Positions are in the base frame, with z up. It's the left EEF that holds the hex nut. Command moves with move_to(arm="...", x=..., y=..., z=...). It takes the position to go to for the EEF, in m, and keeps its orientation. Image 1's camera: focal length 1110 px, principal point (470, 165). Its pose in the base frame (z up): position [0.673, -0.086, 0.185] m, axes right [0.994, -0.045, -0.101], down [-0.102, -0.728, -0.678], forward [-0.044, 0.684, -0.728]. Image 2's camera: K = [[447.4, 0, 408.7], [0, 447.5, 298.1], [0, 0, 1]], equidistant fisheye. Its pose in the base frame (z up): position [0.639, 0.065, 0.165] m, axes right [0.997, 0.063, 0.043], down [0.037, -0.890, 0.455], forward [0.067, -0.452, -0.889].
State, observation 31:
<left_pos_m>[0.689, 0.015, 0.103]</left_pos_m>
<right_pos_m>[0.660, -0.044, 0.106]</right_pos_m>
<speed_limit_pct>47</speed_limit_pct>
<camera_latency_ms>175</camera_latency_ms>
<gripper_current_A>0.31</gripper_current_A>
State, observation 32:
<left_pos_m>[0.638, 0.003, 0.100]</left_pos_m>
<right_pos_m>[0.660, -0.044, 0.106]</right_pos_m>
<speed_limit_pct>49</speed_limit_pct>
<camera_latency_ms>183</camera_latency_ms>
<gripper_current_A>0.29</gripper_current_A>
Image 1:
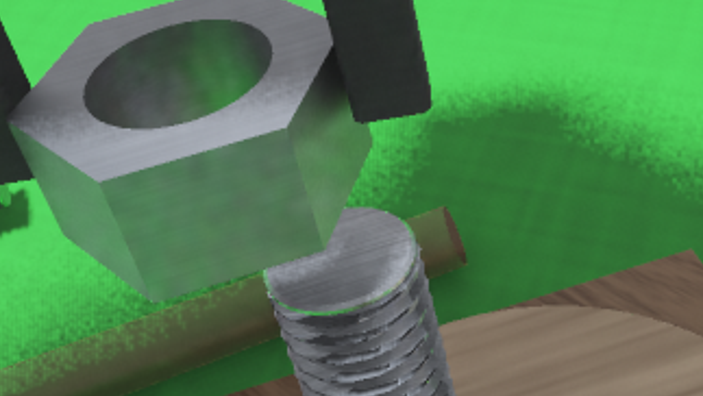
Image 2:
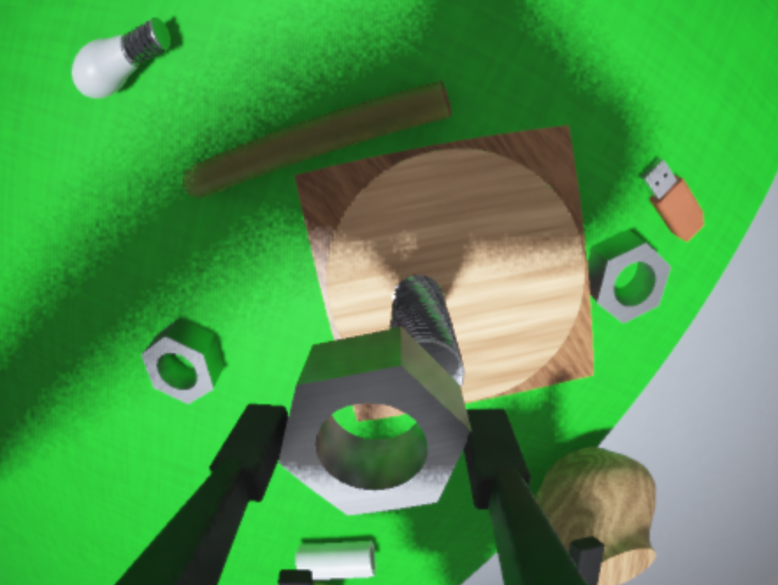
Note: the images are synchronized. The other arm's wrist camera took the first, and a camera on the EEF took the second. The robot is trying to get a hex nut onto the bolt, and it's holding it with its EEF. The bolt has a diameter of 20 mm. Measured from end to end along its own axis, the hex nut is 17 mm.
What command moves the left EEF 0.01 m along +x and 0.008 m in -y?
move_to(arm="left", x=0.648, y=-0.005, z=0.100)
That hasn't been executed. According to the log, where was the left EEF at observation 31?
[0.689, 0.015, 0.103]
